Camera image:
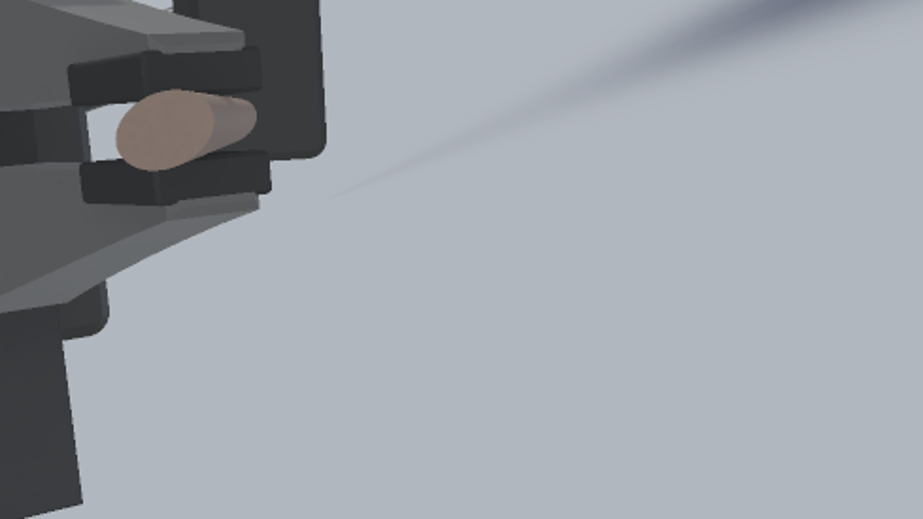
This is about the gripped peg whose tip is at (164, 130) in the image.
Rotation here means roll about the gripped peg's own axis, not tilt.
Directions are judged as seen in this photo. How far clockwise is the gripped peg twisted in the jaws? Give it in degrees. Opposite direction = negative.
-19.7

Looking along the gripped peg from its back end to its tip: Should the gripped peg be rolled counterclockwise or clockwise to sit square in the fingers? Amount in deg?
Counterclockwise, 19.7 degrees

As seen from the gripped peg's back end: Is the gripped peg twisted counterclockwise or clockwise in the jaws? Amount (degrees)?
Clockwise, 19.7 degrees

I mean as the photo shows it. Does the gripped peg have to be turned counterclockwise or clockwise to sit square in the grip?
Clockwise
